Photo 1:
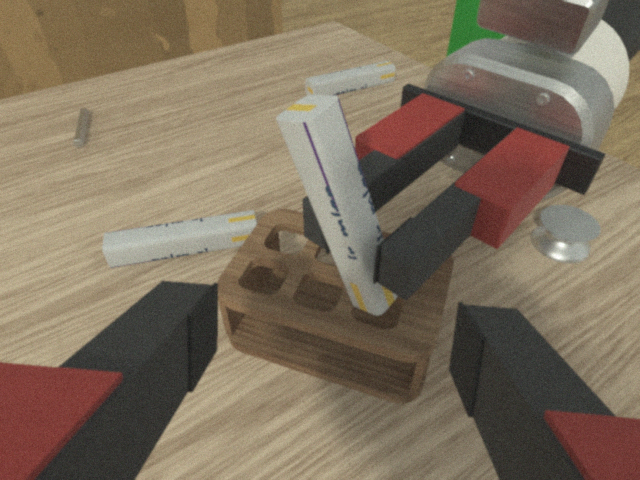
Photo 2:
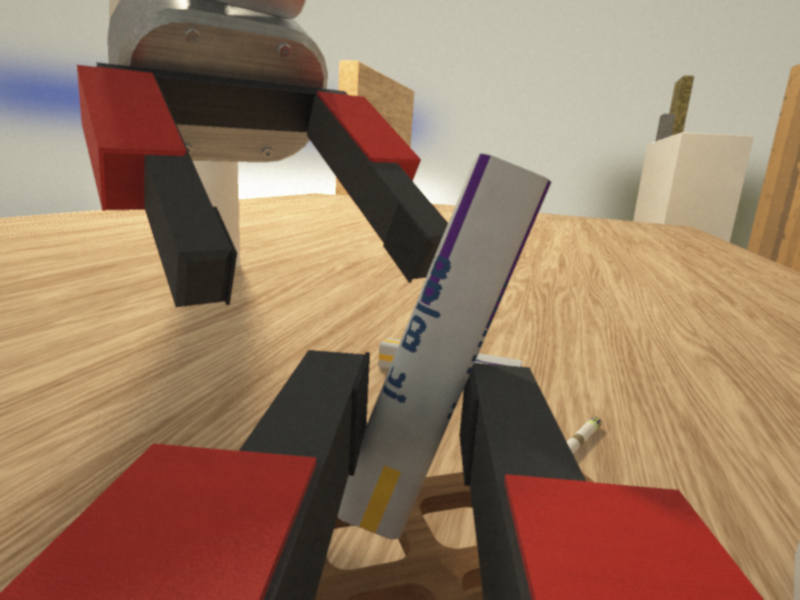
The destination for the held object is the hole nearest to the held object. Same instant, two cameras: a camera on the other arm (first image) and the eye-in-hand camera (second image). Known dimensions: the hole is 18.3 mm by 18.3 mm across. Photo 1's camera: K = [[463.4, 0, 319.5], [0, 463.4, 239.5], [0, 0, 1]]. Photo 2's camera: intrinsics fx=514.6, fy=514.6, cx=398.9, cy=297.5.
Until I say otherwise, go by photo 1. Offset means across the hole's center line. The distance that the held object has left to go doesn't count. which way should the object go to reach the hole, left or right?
right
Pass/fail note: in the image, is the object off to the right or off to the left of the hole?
Off to the left
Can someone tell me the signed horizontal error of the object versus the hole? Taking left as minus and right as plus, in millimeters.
-1.0 mm
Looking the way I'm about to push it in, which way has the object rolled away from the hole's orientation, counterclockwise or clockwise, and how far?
Clockwise, 22°.
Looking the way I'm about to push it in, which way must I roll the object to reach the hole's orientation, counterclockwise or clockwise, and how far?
Counterclockwise, 22°.
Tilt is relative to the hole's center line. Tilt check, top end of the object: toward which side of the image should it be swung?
Right
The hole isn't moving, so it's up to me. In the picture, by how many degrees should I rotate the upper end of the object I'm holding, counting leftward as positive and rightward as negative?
-19°
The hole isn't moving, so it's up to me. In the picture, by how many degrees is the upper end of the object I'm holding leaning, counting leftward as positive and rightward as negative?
19°
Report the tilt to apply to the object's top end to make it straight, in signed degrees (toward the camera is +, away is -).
+2°
